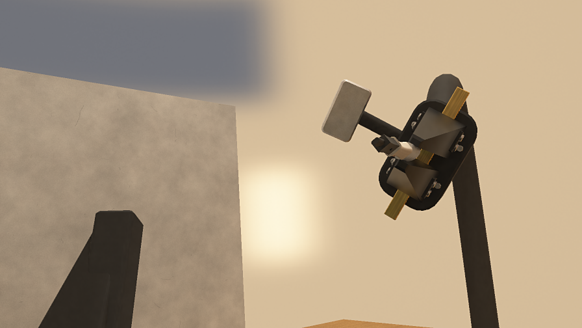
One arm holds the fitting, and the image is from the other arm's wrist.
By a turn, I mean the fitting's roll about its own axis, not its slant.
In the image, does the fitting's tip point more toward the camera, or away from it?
toward
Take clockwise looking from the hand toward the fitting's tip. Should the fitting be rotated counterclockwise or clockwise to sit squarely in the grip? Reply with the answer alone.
clockwise
